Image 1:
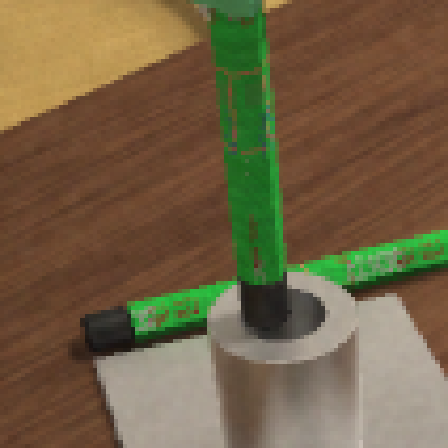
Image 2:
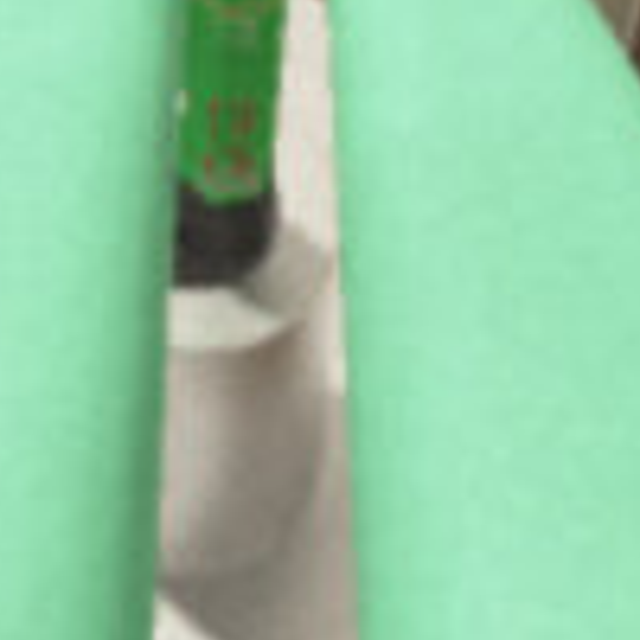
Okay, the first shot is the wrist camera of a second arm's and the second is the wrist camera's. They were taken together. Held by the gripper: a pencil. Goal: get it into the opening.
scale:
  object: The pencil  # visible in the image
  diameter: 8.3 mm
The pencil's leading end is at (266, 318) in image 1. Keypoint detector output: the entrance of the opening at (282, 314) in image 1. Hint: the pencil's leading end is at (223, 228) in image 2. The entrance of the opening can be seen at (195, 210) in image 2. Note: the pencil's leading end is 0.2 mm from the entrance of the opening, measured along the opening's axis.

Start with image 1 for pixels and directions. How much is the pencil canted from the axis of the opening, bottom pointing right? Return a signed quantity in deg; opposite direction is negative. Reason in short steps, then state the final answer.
Bottom at (266, 318)
50 mm back along its center line: (240, 54)
If it were straight, that would be at (244, 50)
The difference has a component of 3.8 px left
At about 6.81 px/mm, that's 3.8 / 6.81 = 0.6 mm
Its top leans asin(0.6 / 50) = 1° that way, so its bottom points right
Answer: +1
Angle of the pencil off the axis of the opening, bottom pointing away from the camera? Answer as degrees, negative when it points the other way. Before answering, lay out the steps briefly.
Bottom at (266, 318)
50 mm back along its center line: (240, 54)
If it were straight, that would be at (244, 50)
The difference has a component of 3.1 px closer to the camera
At about 3.19 px/mm, that's 3.1 / 3.19 = 1.0 mm
Its top leans asin(1.0 / 50) = 1° that way, so its bottom points farther from the camera
Answer: +1
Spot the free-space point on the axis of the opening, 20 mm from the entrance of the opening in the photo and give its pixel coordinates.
(275, 216)
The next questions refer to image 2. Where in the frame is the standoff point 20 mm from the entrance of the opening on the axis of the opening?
(196, 73)
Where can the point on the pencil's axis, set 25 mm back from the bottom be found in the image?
(234, 53)
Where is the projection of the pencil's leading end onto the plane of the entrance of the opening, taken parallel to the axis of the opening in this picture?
(223, 229)
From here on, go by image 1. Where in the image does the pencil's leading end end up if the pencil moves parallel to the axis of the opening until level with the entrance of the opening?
(266, 319)
